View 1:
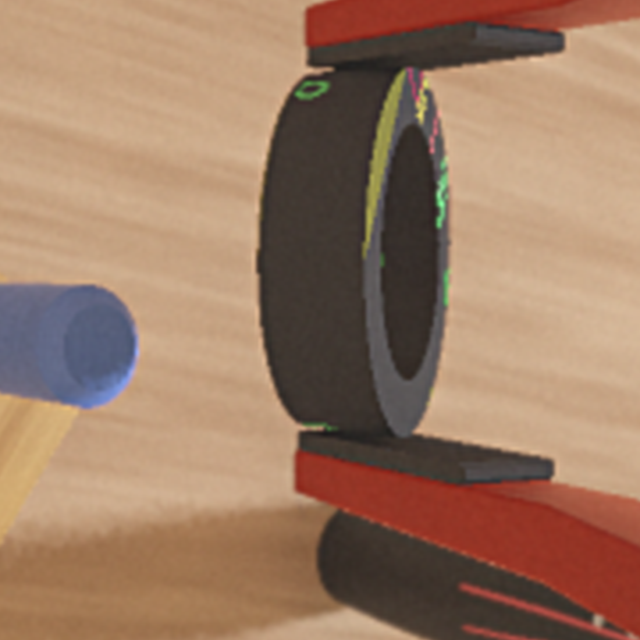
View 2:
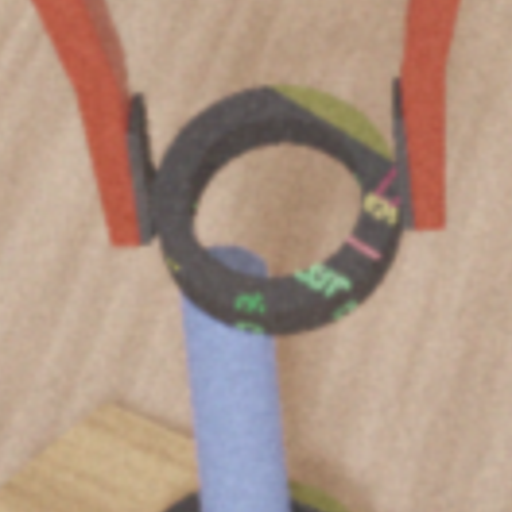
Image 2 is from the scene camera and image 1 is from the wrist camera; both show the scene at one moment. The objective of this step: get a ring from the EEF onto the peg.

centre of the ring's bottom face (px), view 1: [312, 249]
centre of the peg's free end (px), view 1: [99, 347]
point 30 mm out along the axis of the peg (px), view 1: [317, 369]
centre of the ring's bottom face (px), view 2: [281, 222]
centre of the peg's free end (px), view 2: [221, 262]
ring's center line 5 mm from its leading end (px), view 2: [277, 207]
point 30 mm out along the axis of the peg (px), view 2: [204, 92]
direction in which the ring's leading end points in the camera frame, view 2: [0.08, 0.54, 0.84]
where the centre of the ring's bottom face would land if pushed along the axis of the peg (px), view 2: [289, 315]
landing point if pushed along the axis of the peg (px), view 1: [199, 250]
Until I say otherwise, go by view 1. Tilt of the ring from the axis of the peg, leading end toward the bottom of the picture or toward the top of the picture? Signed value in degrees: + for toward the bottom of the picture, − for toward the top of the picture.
0
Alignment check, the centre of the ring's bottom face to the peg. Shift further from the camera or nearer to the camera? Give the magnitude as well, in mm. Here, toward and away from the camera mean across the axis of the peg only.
nearer, 12.8 mm
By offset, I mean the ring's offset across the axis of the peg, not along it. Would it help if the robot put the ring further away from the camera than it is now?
No
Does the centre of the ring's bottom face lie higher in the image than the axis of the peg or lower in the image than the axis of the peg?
higher
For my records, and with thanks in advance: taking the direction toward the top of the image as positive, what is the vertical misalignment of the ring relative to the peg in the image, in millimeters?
+10.8 mm
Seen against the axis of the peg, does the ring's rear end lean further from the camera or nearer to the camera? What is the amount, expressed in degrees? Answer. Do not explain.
further, 29°
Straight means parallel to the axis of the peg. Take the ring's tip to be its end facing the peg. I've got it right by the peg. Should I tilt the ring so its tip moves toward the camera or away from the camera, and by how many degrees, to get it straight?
Tip away from the camera, 29°
